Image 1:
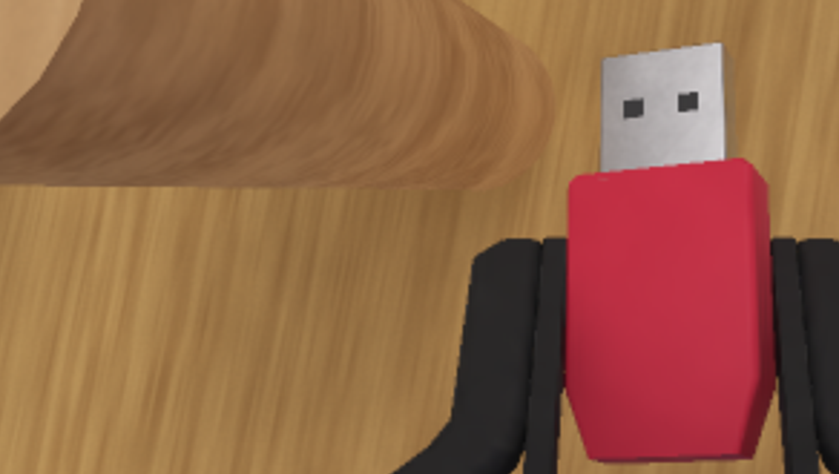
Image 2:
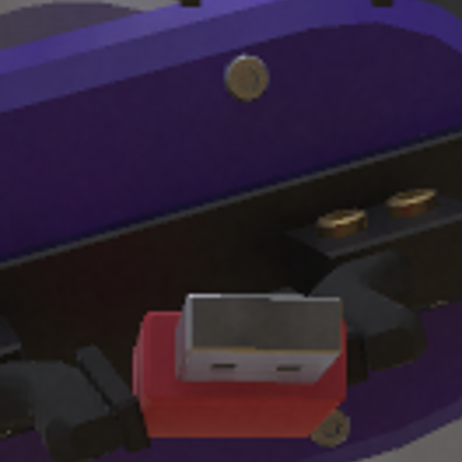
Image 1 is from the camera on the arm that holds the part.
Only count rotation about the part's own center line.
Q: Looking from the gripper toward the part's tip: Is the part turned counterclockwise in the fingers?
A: Yes
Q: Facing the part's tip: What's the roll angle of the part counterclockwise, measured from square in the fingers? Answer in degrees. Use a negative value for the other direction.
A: -18
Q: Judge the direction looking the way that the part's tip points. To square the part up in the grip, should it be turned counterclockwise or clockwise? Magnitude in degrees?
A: 18 deg clockwise
